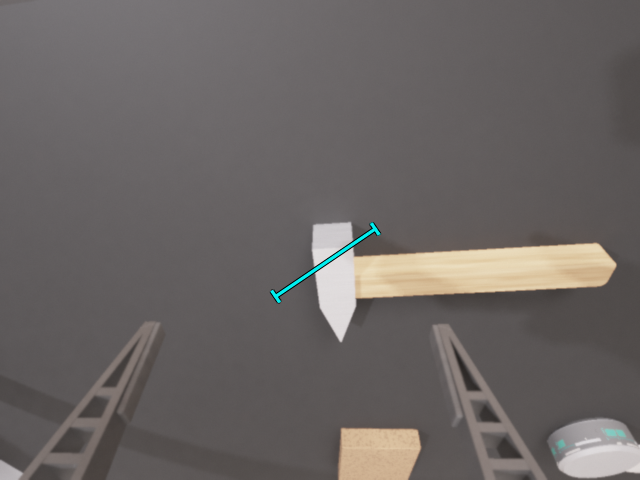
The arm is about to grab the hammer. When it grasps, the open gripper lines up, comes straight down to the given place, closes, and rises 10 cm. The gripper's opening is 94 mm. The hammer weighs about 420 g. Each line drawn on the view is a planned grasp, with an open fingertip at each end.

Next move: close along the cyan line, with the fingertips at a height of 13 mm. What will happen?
It swings in the fingers, since they grip too far from its center of mass.
